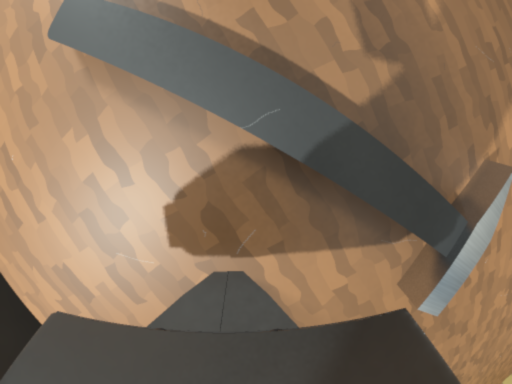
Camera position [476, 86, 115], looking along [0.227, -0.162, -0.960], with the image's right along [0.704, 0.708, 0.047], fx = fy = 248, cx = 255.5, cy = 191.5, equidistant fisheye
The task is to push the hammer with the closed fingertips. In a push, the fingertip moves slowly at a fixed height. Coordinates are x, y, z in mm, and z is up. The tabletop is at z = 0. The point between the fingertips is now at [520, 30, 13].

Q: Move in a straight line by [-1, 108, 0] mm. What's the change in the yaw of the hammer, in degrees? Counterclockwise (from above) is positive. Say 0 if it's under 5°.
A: -27

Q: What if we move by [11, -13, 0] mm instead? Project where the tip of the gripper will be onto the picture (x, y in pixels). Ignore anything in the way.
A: [228, 299]

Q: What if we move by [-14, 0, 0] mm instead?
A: [206, 256]
